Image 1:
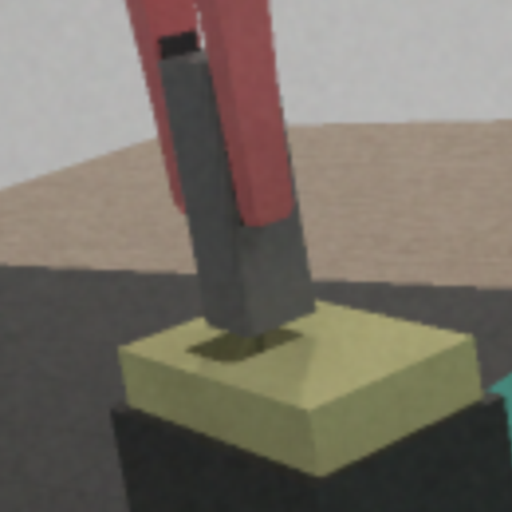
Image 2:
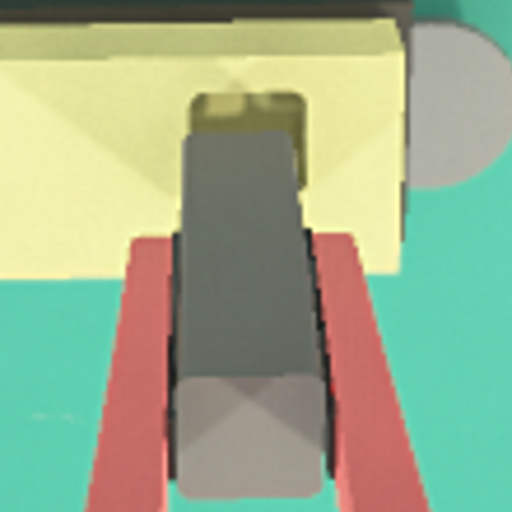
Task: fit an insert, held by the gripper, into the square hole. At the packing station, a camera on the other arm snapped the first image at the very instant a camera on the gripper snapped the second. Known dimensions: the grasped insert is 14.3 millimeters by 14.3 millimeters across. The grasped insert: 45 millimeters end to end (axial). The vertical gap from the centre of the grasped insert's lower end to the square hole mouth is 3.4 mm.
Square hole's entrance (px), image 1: [244, 342]
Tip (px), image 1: [261, 317]
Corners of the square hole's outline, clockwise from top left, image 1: [180, 350], [257, 321], [308, 334], [230, 365]
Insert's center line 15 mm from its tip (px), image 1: [246, 232]
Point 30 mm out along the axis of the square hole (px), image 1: [213, 169]
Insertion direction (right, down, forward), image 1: [0.13, 0.97, 0.19]
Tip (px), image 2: [238, 181]
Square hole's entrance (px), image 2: [248, 145]
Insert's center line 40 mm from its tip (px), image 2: [248, 400]
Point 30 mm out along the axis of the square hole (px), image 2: [257, 288]
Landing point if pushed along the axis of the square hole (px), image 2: [237, 166]
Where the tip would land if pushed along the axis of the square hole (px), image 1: [265, 337]
